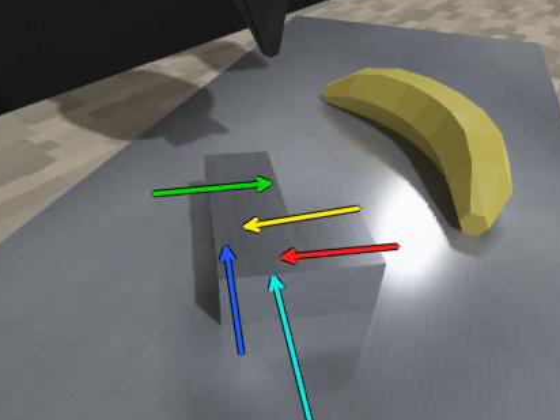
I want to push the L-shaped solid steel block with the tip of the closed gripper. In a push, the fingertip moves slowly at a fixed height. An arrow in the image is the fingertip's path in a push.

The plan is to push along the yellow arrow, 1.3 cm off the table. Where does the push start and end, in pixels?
From (358, 208) to (246, 226)

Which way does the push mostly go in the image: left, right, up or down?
left

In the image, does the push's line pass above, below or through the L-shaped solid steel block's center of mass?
Above it

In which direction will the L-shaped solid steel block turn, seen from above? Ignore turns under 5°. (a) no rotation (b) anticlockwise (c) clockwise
b
